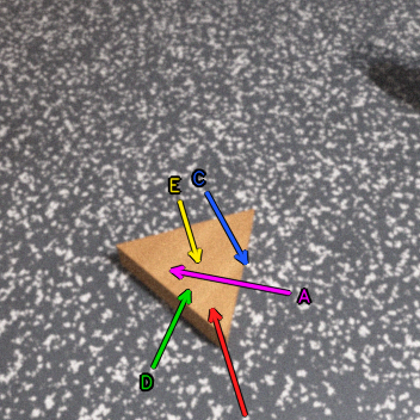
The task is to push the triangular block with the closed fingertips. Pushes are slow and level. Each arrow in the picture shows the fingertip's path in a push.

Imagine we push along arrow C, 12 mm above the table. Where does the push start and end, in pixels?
From [207, 193] to [245, 262]

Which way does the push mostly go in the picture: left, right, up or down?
down

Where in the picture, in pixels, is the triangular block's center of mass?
[199, 269]

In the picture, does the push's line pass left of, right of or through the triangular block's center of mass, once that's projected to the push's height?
Right of it

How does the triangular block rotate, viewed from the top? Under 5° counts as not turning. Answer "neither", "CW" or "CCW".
CW
